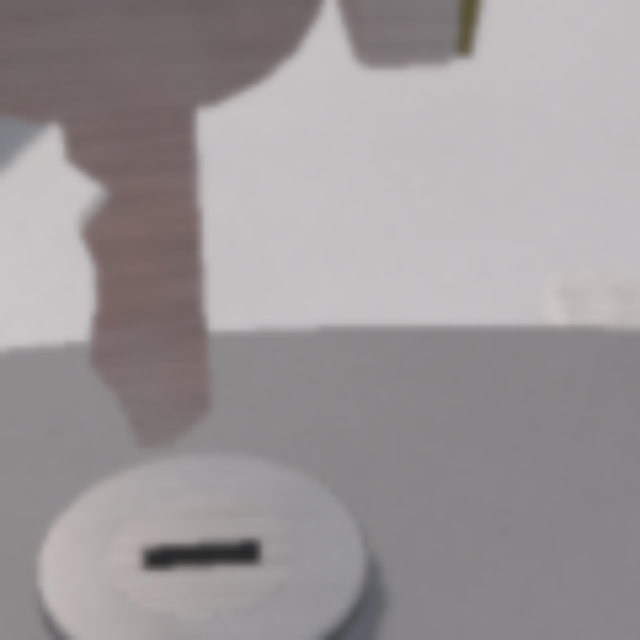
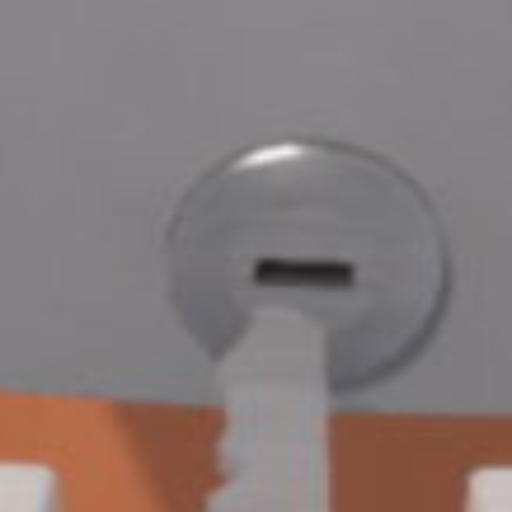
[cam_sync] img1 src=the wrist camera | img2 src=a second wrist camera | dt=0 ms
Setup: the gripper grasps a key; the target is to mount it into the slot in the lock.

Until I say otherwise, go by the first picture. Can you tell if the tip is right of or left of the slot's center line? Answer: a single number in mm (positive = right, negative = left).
-2.9

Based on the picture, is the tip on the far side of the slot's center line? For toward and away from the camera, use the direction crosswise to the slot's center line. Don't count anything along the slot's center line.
yes
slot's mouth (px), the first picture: (201, 555)
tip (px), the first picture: (153, 437)
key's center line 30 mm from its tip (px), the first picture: (125, 92)
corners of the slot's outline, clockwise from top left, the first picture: (141, 546), (259, 539), (261, 564), (141, 572)
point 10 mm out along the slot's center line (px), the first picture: (194, 460)
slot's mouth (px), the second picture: (304, 273)
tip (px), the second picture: (272, 316)
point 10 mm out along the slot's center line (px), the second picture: (305, 332)
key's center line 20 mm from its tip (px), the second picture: (268, 459)
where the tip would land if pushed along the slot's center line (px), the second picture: (274, 253)
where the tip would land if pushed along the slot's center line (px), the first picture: (163, 540)

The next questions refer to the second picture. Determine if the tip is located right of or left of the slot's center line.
left

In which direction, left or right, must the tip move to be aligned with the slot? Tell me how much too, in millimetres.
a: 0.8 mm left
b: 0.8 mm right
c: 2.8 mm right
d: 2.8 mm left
c
